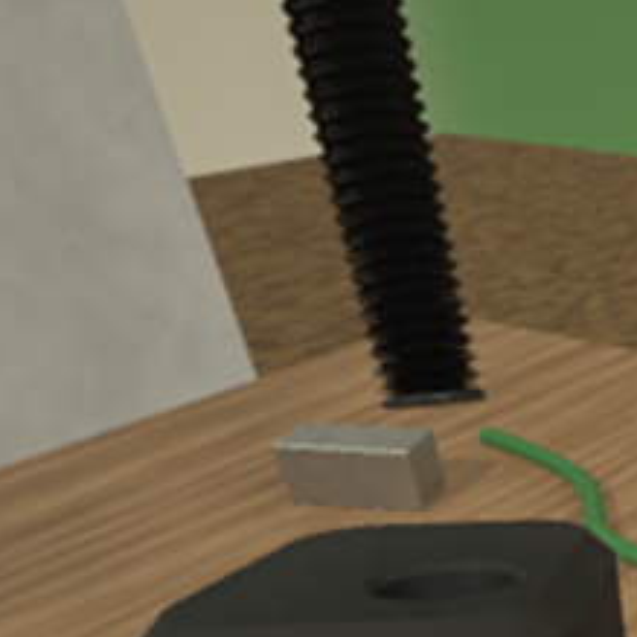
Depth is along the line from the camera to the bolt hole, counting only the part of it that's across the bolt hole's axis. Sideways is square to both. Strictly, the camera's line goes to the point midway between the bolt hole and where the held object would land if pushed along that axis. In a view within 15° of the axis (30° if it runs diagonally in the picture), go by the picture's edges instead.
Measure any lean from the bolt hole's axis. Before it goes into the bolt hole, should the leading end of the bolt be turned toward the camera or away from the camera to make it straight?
away
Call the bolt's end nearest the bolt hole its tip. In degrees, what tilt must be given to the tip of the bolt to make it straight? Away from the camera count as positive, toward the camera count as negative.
+8°
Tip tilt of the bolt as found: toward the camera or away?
As found, the tip is tilted 8° toward the camera.
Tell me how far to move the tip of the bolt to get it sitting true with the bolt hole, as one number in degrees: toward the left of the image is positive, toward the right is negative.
2°
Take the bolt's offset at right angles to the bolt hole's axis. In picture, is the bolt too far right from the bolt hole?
Yes
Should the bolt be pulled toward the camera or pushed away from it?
pulled
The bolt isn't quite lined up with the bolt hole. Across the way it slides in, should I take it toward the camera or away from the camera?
toward
